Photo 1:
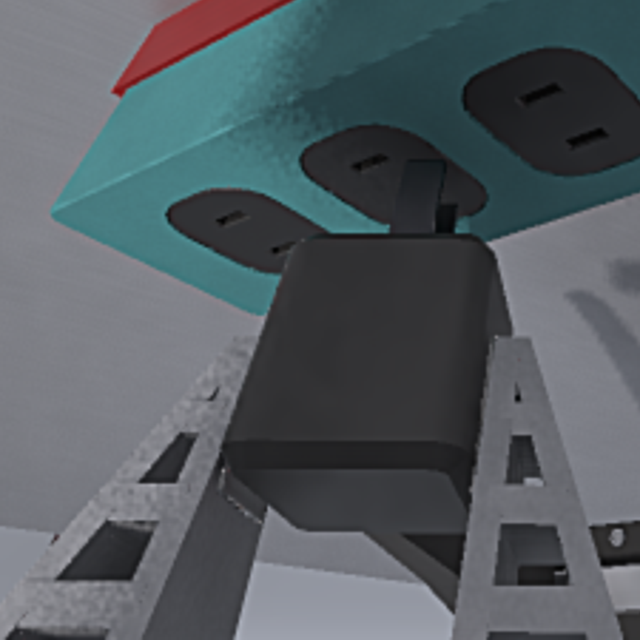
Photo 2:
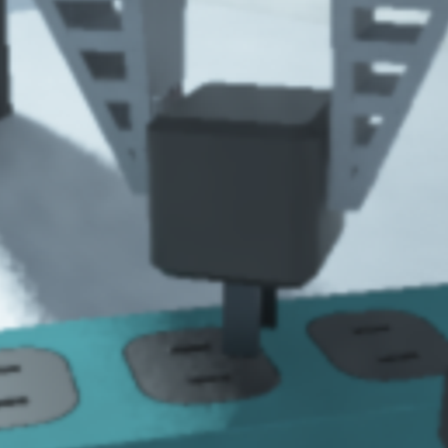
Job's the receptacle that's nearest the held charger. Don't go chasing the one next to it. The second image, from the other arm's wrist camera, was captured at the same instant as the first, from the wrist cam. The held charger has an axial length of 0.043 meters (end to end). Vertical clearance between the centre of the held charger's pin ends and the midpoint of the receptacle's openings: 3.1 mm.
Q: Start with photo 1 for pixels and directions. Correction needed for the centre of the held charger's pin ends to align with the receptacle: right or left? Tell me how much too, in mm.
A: left, 6.1 mm

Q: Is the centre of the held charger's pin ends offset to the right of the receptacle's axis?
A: yes

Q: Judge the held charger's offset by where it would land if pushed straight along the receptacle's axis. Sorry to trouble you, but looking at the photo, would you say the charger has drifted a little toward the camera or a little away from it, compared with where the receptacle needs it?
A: toward

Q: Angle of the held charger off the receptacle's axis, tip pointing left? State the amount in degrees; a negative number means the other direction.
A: 0.0

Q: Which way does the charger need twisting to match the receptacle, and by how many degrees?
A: Counterclockwise, 30.9°

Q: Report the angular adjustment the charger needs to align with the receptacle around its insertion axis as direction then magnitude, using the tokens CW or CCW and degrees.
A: CCW 30.9
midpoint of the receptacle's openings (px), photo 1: [396, 182]
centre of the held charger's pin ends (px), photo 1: [434, 183]
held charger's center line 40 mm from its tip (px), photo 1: [371, 471]
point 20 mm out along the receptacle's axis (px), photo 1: [365, 299]
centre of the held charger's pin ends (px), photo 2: [250, 341]
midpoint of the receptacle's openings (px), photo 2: [199, 363]
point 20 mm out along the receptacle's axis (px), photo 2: [198, 256]
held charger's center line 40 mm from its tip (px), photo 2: [251, 120]
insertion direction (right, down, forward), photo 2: [0.03, 0.88, 0.47]
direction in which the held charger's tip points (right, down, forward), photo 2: [0.03, 0.88, 0.47]
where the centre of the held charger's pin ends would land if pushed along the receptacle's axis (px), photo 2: [250, 357]
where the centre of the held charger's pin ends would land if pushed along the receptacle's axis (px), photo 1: [437, 166]
